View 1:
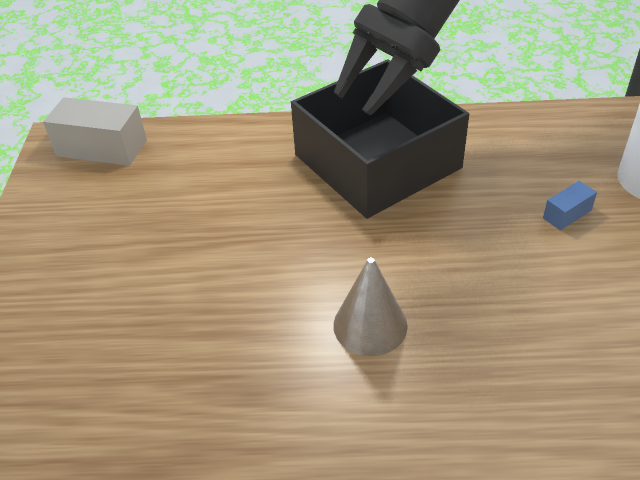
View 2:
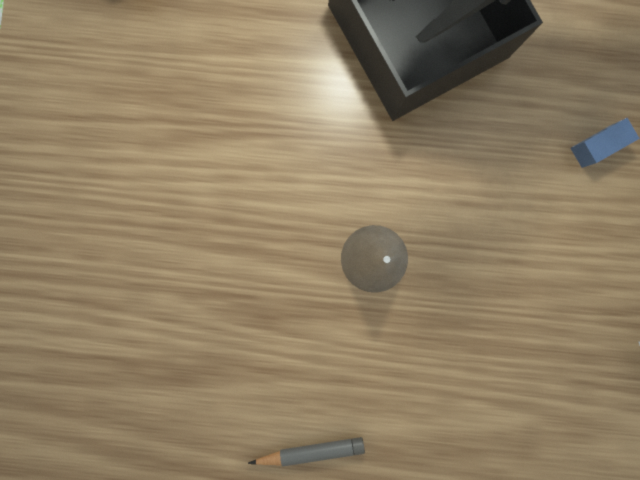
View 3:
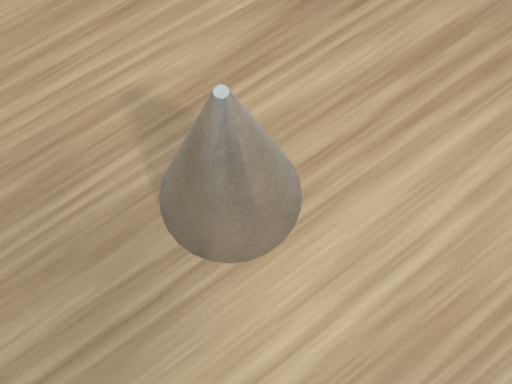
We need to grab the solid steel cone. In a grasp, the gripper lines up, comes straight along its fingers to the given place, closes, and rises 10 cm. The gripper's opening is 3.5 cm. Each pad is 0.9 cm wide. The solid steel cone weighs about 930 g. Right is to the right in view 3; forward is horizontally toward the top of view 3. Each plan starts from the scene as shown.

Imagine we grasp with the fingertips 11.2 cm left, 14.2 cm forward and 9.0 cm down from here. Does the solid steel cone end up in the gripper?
No

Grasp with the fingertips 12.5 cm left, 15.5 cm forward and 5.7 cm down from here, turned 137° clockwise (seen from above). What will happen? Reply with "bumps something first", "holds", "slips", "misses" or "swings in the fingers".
slips
